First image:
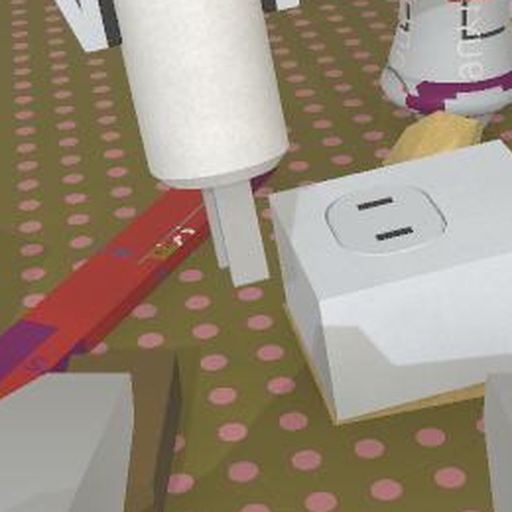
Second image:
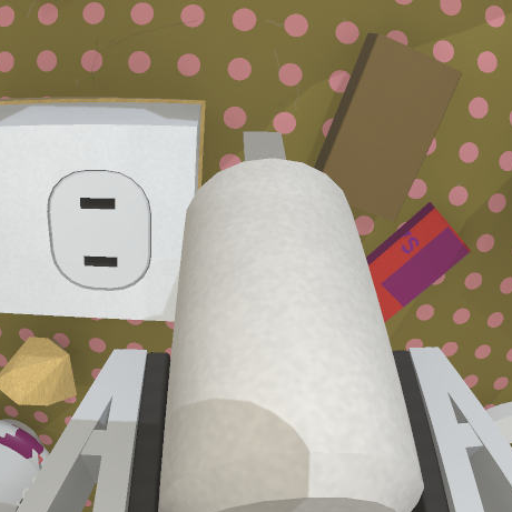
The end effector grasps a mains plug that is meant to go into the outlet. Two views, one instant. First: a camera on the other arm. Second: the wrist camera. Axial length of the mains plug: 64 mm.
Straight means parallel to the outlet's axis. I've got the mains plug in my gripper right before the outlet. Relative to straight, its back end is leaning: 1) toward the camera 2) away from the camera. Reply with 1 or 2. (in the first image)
2
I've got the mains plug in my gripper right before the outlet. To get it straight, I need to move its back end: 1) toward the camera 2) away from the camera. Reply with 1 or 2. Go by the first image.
1
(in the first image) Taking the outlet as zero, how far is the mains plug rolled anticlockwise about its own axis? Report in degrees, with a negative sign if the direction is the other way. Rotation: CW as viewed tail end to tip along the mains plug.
4
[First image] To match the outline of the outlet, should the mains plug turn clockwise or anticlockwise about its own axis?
Clockwise
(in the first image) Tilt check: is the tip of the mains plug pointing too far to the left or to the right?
right
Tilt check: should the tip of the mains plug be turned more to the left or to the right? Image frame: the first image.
left
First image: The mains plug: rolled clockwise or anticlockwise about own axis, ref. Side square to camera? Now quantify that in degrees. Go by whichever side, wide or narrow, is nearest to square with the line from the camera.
9° anticlockwise
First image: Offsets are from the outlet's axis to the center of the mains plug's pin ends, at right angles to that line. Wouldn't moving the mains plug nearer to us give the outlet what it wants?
No
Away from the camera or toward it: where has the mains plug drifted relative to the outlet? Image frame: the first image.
Toward it
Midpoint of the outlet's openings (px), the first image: (384, 218)
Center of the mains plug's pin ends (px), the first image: (243, 273)
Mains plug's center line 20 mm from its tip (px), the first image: (220, 164)
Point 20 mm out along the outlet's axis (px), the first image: (373, 125)
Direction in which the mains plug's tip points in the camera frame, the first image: [0.19, 0.94, 0.28]
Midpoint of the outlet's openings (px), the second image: (99, 233)
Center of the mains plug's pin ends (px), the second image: (260, 166)
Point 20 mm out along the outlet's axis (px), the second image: (75, 280)
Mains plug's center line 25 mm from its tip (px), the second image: (269, 258)
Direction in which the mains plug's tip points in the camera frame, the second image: [0.00, -0.70, 0.72]
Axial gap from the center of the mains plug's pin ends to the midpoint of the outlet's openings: 6 mm
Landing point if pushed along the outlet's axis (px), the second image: (258, 158)
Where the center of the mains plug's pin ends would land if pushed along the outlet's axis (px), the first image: (249, 301)
